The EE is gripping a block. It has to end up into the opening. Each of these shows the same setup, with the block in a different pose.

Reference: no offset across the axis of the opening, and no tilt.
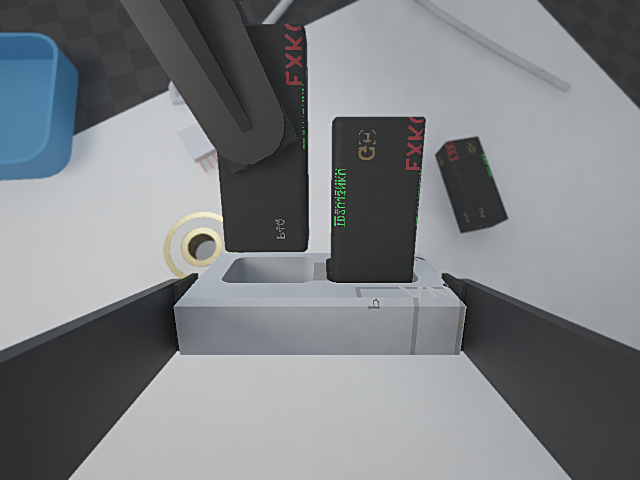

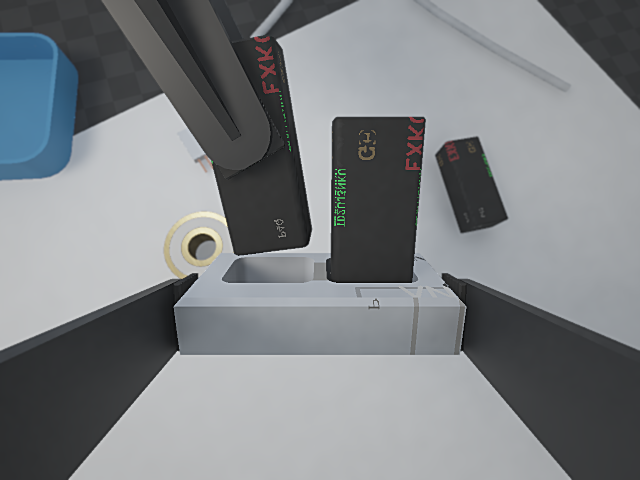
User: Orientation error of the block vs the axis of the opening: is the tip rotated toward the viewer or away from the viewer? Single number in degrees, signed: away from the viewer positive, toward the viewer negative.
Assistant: 1
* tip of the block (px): (275, 242)
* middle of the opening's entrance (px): (271, 268)

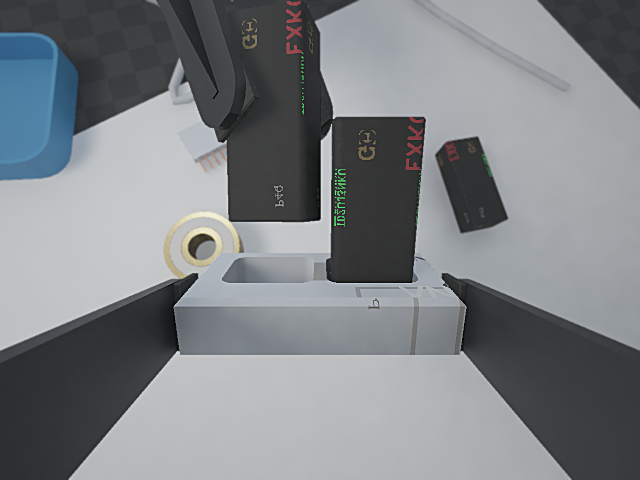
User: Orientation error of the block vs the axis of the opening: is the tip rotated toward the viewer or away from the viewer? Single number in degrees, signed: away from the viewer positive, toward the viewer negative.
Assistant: -12
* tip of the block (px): (276, 221)
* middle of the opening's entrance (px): (271, 268)

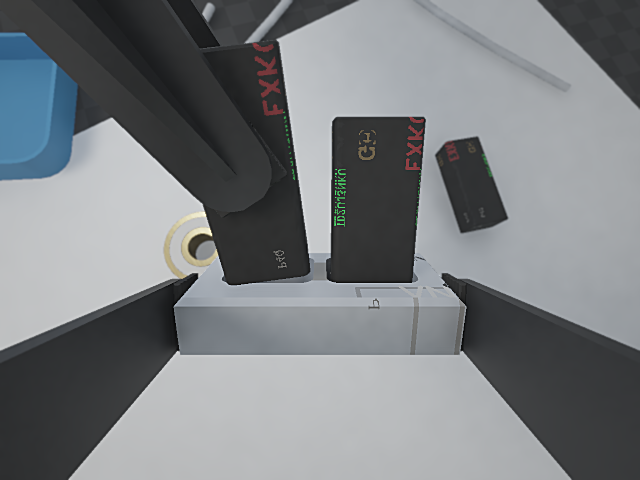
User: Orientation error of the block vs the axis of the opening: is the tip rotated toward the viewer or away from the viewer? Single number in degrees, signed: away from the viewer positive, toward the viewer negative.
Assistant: 14
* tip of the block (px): (270, 262)
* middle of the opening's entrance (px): (271, 268)

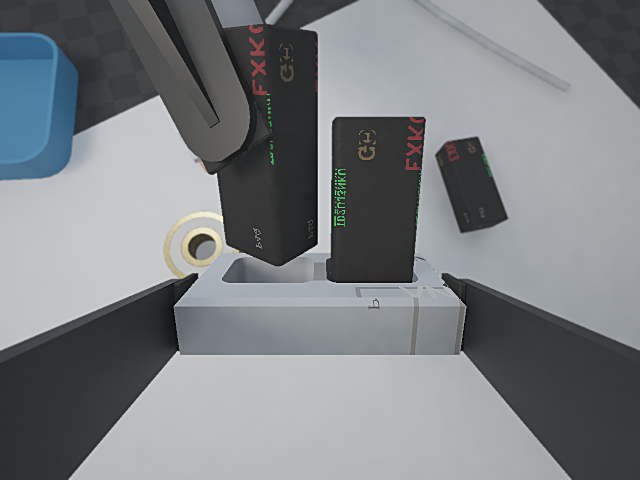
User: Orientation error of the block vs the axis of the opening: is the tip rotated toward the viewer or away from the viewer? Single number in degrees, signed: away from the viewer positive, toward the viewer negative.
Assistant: 9
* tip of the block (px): (272, 244)
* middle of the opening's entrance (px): (271, 268)

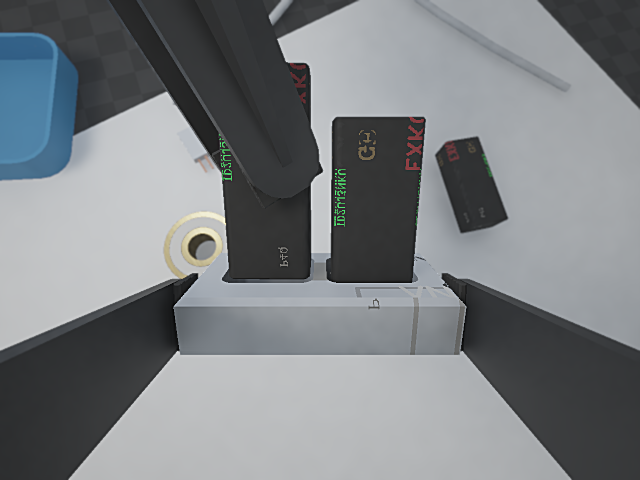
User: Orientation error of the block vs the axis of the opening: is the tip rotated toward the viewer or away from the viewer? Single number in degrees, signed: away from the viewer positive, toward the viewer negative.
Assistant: 0
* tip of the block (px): (273, 268)
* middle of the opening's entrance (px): (271, 268)
